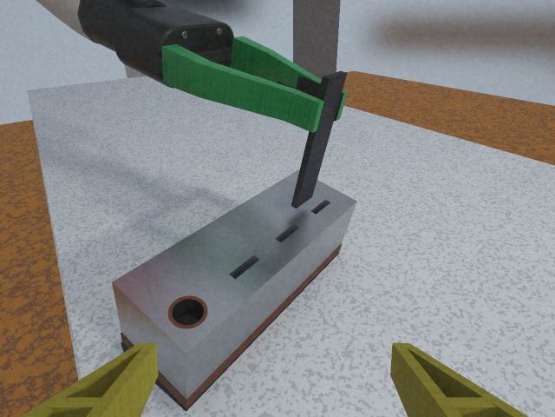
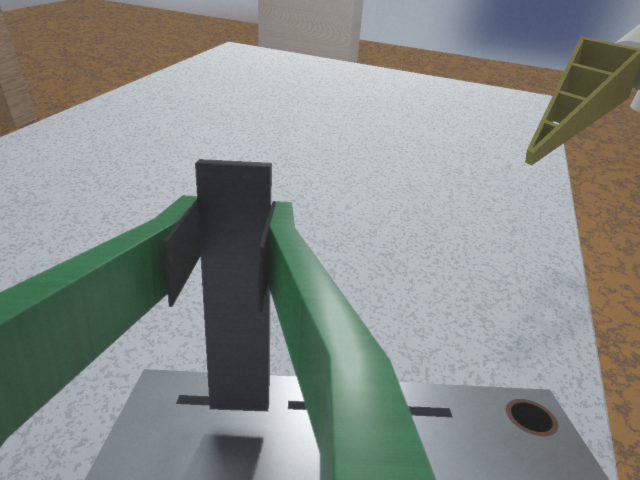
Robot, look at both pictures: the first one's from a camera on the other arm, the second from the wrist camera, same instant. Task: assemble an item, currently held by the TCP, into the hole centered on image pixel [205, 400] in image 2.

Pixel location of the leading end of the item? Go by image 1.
(301, 201)
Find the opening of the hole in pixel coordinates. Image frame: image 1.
(320, 206)
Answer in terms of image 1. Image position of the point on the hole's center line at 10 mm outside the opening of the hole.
(323, 196)
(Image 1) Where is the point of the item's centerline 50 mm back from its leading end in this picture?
(317, 142)
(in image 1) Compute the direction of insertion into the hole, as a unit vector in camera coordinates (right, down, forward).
[-0.15, 0.78, 0.61]
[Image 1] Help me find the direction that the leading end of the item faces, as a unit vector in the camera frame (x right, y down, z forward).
[-0.16, 0.78, 0.60]
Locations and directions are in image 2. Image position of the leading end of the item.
(239, 406)
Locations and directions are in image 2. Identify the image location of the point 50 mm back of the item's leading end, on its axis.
(237, 293)
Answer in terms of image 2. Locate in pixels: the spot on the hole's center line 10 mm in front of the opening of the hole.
(204, 381)
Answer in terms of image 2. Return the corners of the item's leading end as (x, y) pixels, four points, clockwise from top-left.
(212, 400), (269, 403), (268, 412), (209, 409)
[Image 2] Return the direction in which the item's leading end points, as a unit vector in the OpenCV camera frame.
[-0.05, 0.91, 0.40]
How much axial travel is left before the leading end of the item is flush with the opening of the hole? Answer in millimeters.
7 mm
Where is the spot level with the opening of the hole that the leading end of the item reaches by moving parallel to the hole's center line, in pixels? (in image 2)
(240, 420)
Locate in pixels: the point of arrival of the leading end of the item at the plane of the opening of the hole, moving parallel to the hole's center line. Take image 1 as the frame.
(299, 209)
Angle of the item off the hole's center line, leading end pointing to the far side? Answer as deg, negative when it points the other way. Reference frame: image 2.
0
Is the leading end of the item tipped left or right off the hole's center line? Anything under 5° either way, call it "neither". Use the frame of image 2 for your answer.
neither
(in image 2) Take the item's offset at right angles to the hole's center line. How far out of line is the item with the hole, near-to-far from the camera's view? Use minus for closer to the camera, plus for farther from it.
-13 mm
